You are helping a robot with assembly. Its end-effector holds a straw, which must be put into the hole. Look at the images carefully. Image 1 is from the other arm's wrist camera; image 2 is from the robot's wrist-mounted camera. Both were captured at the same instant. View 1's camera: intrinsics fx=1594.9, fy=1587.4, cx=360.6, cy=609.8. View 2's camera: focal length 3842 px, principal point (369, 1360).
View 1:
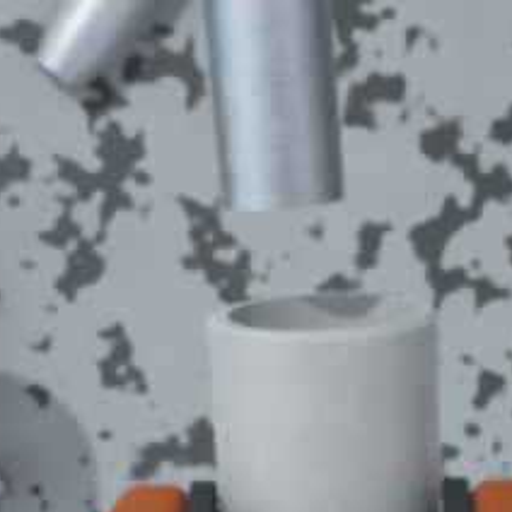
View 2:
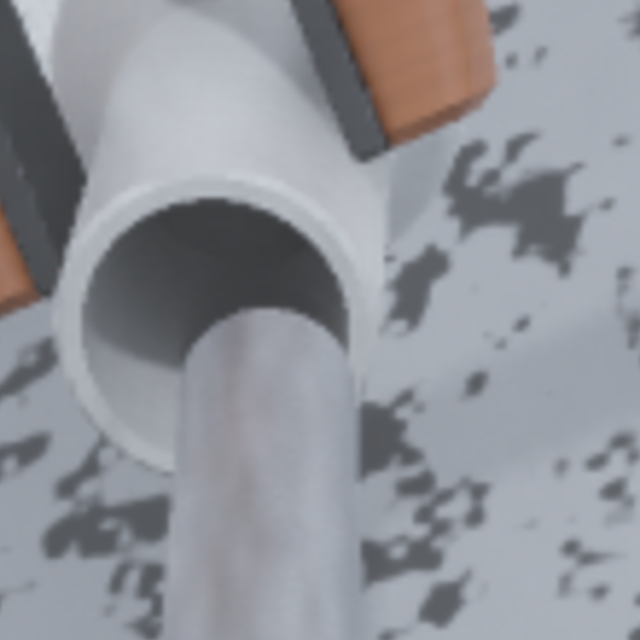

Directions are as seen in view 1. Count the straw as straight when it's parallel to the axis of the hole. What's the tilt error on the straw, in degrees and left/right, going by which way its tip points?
2° right
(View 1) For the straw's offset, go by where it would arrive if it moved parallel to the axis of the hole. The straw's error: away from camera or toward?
Away from the camera.
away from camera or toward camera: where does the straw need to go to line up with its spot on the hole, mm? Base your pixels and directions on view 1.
toward camera, 1.7 mm
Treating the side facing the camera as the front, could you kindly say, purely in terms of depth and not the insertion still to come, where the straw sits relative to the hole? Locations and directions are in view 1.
Behind it
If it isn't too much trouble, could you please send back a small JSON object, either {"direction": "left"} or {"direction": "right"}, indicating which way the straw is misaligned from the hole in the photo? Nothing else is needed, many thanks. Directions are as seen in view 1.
{"direction": "left"}
